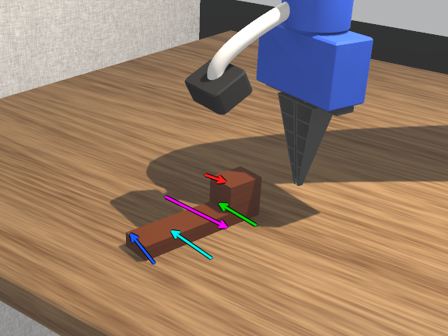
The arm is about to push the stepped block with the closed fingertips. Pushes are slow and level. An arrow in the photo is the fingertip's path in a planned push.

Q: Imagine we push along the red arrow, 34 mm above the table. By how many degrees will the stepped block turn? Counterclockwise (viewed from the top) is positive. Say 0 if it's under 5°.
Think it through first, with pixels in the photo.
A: The push goes from [205, 175] to [224, 181].
In the photo, it goes mostly right.
The center of mass is at [210, 210]. Projected to the push's height, it's at [211, 192].
The push's line passes above the center of mass.
Pushing right, above the center of mass, turns it clockwise.
Answer: -9
